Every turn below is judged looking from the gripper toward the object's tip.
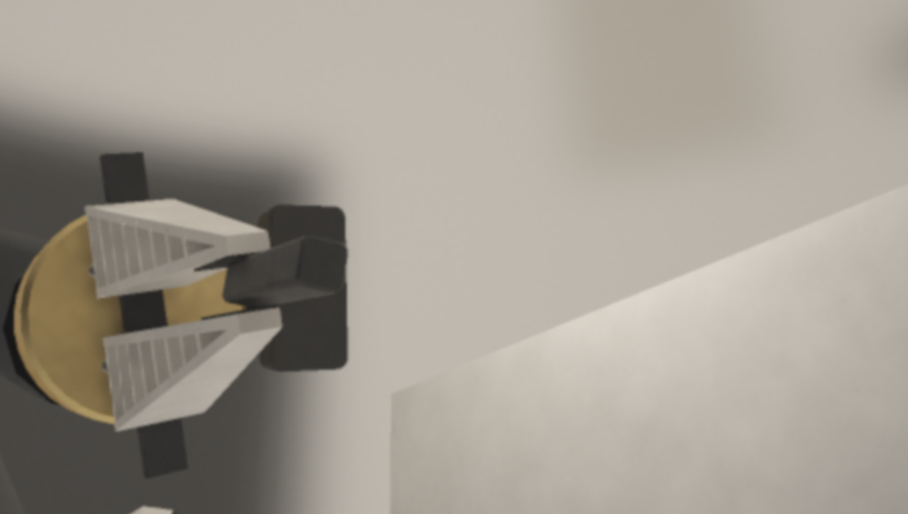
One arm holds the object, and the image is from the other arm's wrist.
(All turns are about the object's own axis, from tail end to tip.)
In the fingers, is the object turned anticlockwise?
Yes
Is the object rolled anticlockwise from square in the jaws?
Yes
